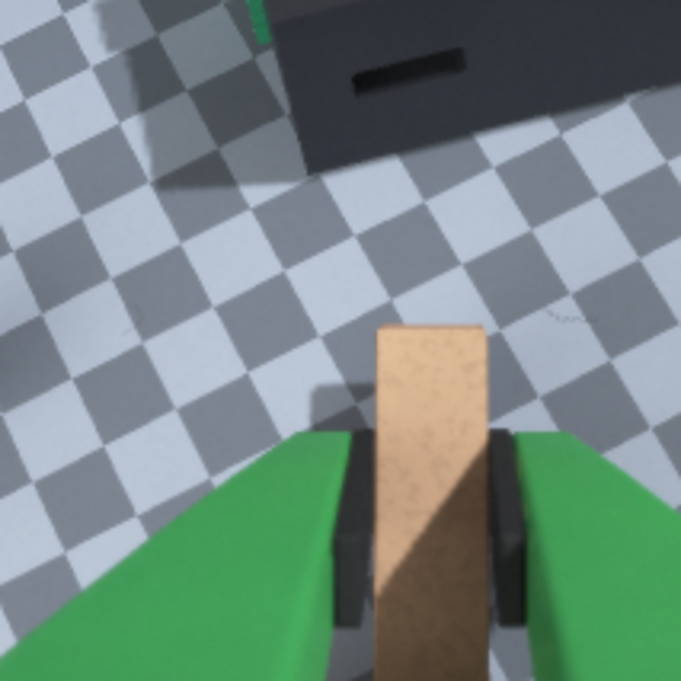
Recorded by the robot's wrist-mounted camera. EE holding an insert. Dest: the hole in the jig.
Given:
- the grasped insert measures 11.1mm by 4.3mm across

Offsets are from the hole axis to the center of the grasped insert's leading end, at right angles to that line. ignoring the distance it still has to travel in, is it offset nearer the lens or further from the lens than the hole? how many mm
further from the lens, 4 mm
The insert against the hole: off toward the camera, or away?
away
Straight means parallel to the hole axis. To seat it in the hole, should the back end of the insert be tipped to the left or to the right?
right
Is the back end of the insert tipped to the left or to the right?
left
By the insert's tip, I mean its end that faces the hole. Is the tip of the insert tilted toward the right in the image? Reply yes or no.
yes
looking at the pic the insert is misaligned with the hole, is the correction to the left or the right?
to the right
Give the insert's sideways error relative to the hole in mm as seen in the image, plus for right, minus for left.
-5 mm
